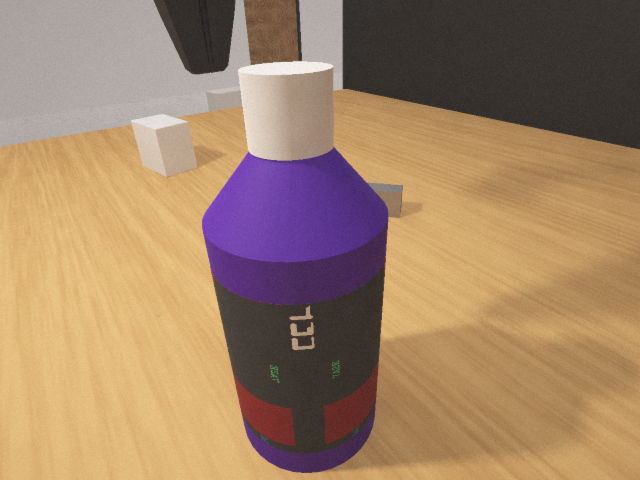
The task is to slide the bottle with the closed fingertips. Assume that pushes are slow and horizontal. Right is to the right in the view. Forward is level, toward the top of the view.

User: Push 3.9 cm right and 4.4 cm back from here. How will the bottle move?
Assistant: It starts to tip over.
